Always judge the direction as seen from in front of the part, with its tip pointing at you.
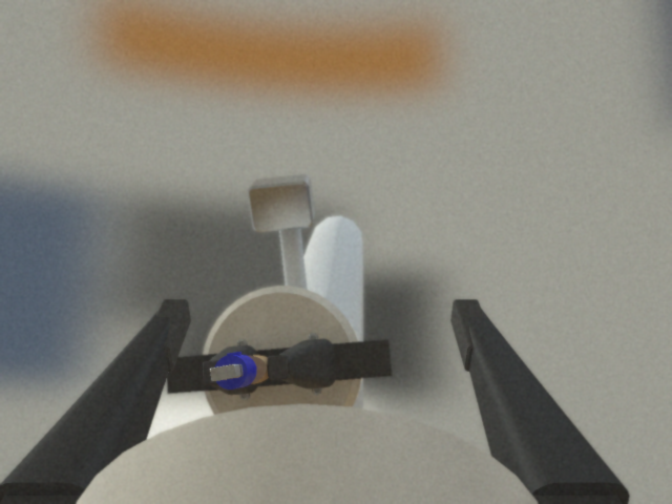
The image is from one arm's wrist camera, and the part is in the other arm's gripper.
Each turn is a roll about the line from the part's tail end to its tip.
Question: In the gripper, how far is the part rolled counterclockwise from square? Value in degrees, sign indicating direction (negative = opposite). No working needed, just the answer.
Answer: +5
